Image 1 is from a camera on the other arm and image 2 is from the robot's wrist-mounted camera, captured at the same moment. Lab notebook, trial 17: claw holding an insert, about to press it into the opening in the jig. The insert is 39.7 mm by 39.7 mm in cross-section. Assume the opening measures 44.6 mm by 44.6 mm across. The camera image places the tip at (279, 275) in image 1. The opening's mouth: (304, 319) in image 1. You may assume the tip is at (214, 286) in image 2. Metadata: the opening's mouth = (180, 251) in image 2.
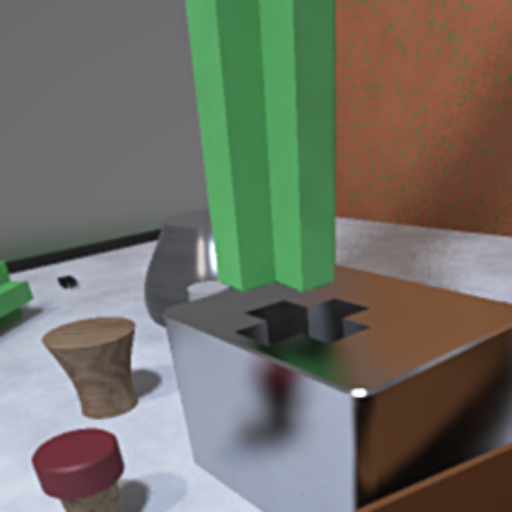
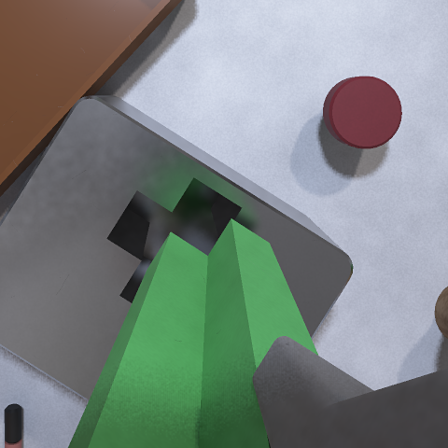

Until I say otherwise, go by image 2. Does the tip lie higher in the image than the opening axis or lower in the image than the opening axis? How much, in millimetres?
Lower, 7 mm

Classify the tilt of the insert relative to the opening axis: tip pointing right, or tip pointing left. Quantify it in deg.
Right, 3°

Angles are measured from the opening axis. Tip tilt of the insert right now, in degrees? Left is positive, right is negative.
-3°

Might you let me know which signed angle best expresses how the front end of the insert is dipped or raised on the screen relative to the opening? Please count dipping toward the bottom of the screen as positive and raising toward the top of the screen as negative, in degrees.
+2°

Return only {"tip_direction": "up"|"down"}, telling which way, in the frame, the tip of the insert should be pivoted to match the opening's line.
{"tip_direction": "up"}
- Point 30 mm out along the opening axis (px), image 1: (297, 225)
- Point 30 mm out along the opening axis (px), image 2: (181, 278)
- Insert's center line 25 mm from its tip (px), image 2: (215, 310)
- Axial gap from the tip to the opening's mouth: 13 mm
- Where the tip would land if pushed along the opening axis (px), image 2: (212, 274)
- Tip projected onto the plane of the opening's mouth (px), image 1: (282, 311)

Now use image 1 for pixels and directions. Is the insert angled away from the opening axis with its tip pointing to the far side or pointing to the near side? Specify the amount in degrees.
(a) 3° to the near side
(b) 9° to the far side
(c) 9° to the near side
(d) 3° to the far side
d

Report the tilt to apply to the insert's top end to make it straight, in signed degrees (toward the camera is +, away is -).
-3°
